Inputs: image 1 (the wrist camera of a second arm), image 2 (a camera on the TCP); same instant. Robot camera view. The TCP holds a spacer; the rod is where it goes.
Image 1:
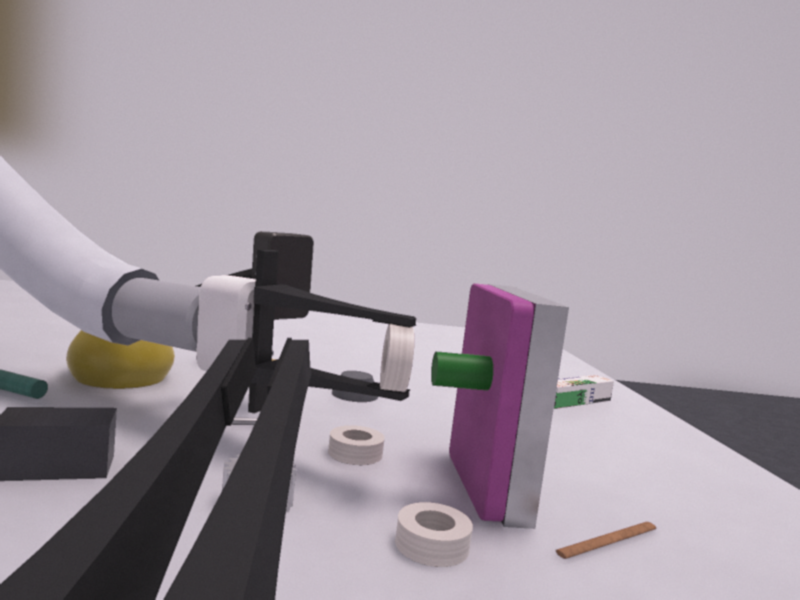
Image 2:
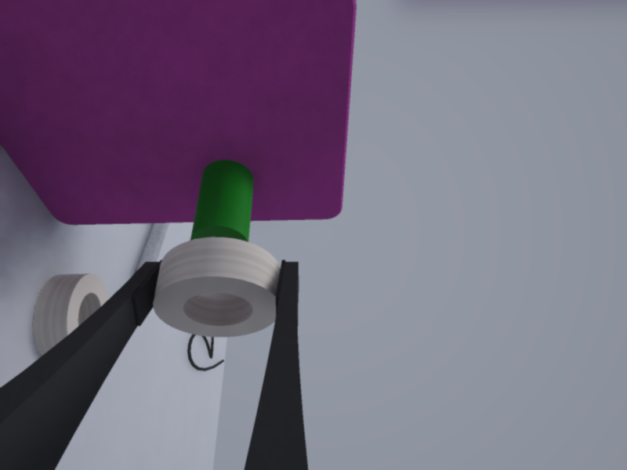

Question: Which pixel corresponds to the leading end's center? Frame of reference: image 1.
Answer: (408, 359)
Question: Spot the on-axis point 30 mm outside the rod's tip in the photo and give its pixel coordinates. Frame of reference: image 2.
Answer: (208, 323)
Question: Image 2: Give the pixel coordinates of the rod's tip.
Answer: (219, 243)
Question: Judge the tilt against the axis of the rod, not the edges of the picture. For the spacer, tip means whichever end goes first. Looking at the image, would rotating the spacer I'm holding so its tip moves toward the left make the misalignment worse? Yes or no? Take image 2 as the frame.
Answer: Yes
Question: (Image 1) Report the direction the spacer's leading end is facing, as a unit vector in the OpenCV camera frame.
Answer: [0.99, 0.13, 0.11]
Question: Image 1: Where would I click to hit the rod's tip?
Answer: (434, 368)
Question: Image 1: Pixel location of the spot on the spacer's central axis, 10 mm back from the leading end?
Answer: (390, 356)
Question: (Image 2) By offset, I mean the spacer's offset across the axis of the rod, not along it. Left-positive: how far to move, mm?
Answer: 1.9 mm
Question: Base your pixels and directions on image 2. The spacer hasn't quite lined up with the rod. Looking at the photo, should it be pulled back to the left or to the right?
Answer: It should be pulled back to the left.
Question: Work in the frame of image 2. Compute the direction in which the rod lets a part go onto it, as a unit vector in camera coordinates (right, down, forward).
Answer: [-0.03, -0.78, 0.62]
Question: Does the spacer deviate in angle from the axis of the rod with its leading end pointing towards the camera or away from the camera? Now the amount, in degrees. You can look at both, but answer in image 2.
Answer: 1 deg away
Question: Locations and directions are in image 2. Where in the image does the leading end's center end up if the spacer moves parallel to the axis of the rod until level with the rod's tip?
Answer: (226, 235)
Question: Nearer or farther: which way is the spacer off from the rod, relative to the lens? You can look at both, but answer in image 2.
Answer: Nearer
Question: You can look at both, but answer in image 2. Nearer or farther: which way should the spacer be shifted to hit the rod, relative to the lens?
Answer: Farther
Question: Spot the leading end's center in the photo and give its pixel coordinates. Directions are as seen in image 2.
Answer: (221, 272)
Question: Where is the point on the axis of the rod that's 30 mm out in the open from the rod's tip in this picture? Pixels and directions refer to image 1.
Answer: (381, 363)
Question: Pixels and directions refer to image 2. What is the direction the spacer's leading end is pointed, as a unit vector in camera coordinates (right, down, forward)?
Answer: [-0.06, -0.78, 0.62]
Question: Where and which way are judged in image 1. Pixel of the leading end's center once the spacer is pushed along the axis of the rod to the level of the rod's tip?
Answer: (433, 361)
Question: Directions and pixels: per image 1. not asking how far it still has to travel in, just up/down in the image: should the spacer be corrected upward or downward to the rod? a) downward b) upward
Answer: a
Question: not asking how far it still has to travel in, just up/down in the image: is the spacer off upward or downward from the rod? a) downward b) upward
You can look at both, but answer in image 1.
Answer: b
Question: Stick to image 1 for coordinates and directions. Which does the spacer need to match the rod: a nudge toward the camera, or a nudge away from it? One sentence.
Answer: It needs a nudge toward the camera.
